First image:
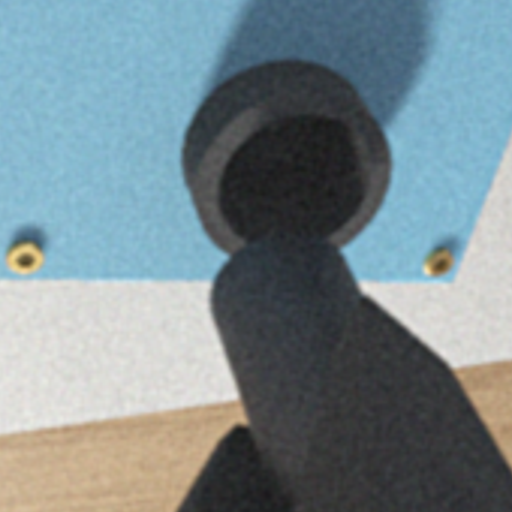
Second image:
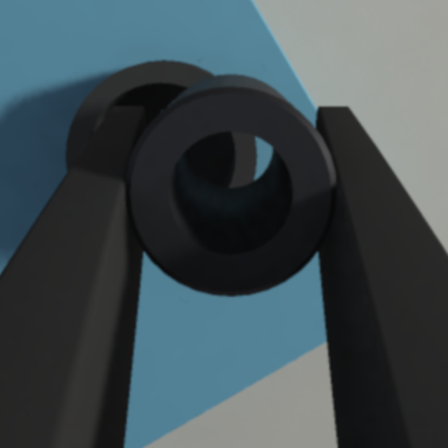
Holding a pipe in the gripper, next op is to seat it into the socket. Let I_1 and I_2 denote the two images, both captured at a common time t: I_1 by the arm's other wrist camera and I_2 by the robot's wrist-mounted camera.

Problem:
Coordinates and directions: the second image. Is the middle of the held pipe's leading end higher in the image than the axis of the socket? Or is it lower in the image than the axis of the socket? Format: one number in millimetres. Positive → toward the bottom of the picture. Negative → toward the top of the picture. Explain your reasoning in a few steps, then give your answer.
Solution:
Leading end at (230, 146), socket at (161, 156)
Gap along the axis ≈ 11.6 mm
Pushed straight in, it lands at (230, 139)
Its miss has a component of 17.4 px toward the top of the picture
Scale that way ≈ 6.12 px/mm
Offset = 17.4 / 6.12 = 2.8 mm
=> -2.8

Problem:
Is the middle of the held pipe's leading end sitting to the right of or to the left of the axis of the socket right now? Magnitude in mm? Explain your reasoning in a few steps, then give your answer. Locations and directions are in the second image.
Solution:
Leading end at (230, 146), socket at (161, 156)
Gap along the axis ≈ 11.6 mm
Pushed straight in, it lands at (230, 139)
Its miss has a component of 69.5 px to the right
Scale that way ≈ 6.17 px/mm
Offset = 69.5 / 6.17 = 11.3 mm
=> right, 11.3 mm

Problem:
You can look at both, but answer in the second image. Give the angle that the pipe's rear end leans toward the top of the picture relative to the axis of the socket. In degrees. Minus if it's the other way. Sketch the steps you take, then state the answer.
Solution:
Leading end at (230, 146)
50 mm back along its center line: (230, 191)
If it were straight, that would be at (230, 191)
The difference has a component of 0.0 px toward the bottom of the picture
At about 9.58 px/mm, that's 0.0 / 9.58 = 0.0 mm
Its rear end leans asin(0.0 / 50) = 0° that way
=> 0

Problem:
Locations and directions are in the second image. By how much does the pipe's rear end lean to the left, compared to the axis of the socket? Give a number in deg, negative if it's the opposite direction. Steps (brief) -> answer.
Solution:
Leading end at (230, 146)
50 mm back along its center line: (230, 191)
If it were straight, that would be at (230, 191)
The difference has a component of 0.0 px to the left
At about 9.68 px/mm, that's 0.0 / 9.68 = 0.0 mm
Its rear end leans asin(0.0 / 50) = 0° that way
=> 0
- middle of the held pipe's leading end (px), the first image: (280, 291)
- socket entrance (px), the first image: (295, 186)
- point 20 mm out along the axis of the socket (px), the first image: (336, 265)
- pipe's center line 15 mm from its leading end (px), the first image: (309, 358)
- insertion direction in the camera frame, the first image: [-0.30, -0.67, 0.68]
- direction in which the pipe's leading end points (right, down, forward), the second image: [0.00, -0.06, 1.00]
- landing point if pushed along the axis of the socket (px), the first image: (260, 246)

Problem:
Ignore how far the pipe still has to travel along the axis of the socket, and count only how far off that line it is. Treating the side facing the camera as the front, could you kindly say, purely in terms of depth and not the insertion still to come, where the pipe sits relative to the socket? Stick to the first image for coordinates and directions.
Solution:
Behind it
